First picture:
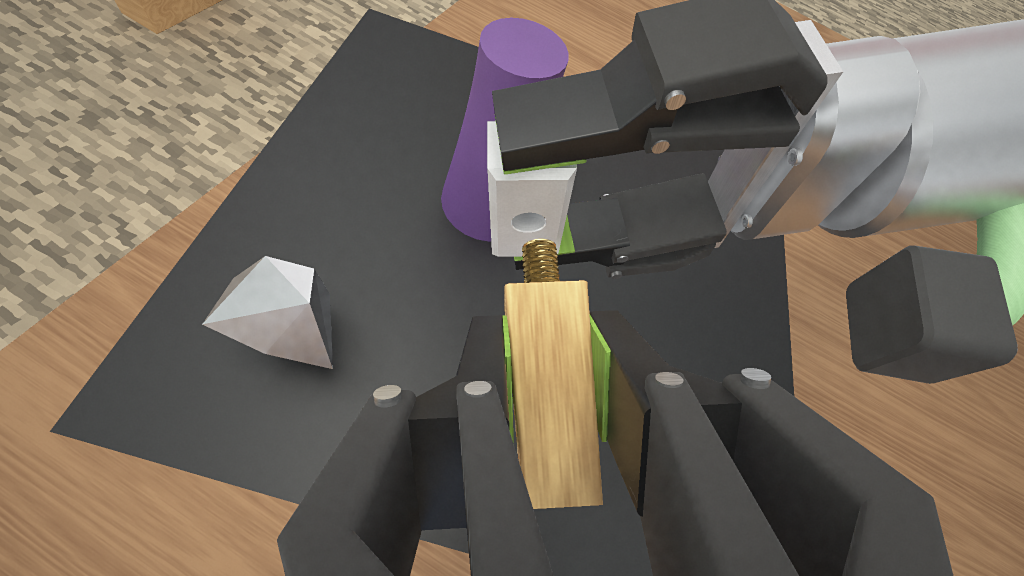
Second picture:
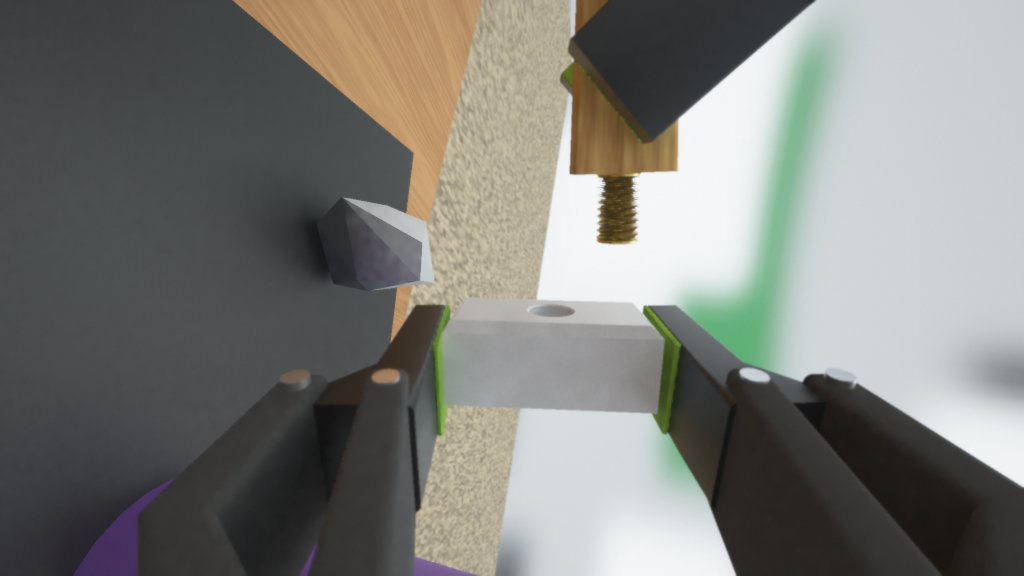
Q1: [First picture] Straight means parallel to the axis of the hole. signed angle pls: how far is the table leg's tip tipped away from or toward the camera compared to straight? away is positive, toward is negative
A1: -3°
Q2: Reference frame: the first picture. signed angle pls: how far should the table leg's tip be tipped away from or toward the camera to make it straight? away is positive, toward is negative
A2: +3°
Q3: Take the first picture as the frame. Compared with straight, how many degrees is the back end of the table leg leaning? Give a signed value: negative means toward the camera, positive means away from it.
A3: +3°
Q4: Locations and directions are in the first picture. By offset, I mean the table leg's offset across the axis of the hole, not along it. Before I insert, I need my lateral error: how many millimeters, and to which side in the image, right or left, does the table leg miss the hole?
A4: 2.8 mm, right
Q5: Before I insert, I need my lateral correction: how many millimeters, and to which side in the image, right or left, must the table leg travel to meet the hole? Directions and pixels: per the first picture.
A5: 2.8 mm, left
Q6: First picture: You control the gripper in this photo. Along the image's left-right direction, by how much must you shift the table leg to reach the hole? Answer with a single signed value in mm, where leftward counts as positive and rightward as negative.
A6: +2.8 mm
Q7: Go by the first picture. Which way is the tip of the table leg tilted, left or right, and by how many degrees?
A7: Left, 2 degrees
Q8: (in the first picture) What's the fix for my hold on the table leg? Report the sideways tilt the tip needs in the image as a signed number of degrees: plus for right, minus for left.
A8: 2°
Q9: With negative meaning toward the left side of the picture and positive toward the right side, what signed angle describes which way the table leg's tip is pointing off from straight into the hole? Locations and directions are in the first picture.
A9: -2°
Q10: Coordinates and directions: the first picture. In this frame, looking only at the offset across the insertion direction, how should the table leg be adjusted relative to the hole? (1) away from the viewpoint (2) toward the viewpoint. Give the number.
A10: 1
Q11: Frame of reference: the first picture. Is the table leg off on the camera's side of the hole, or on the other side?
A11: the camera's side
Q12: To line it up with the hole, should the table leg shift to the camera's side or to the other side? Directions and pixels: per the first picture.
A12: the other side
